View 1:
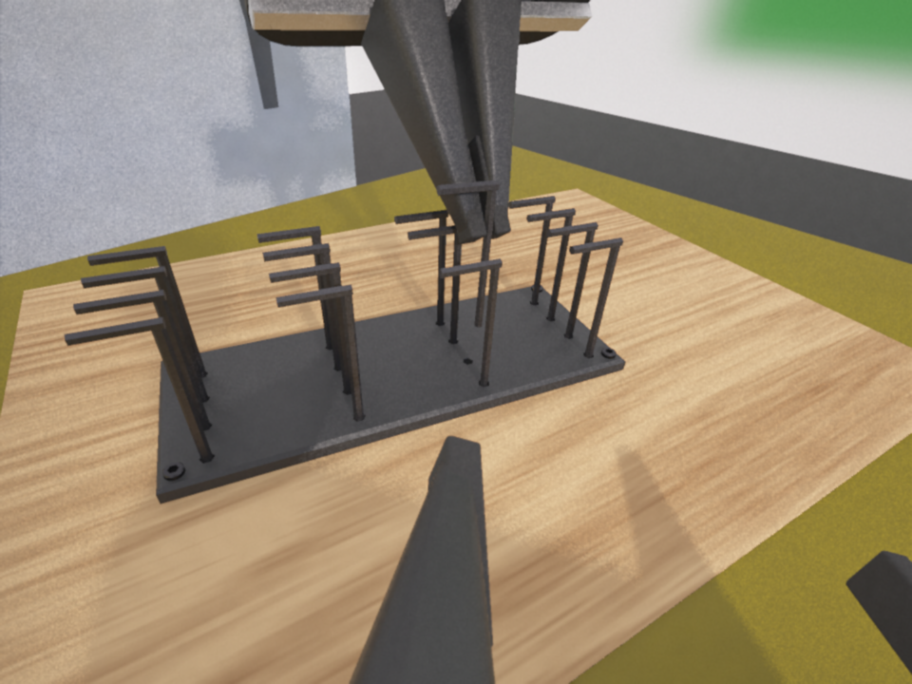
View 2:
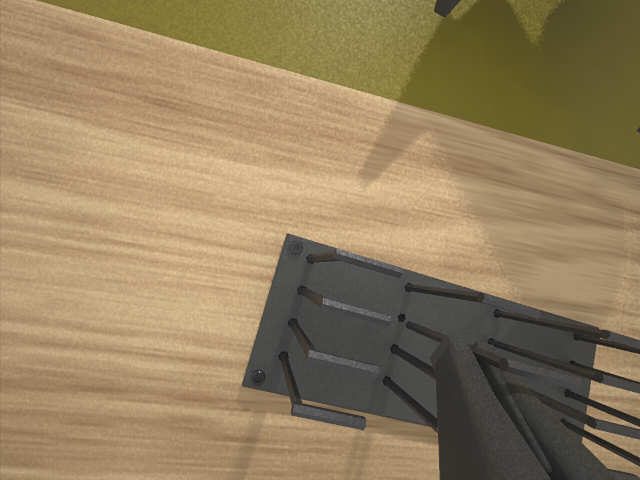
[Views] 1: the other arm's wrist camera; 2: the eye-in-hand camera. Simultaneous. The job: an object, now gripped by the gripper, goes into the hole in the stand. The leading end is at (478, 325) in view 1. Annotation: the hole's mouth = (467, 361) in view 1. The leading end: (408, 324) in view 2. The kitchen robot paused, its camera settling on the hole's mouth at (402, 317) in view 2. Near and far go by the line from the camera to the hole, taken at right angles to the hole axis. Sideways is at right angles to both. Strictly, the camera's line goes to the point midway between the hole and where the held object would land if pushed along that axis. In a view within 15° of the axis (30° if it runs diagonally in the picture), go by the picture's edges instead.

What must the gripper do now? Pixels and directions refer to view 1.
Shift the object 0.0031 m to the left and 0.0033 m nearer to the camera. Then slide it straight in.
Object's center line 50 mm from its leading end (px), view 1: (490, 203)
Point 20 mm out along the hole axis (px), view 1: (470, 320)
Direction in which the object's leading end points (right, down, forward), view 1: [-0.06, 0.81, 0.58]
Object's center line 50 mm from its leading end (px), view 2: (492, 358)
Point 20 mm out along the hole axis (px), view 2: (423, 325)
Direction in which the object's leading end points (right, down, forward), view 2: [-0.17, 0.08, 0.98]
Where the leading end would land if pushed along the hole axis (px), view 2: (393, 318)
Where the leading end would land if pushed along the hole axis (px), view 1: (475, 356)
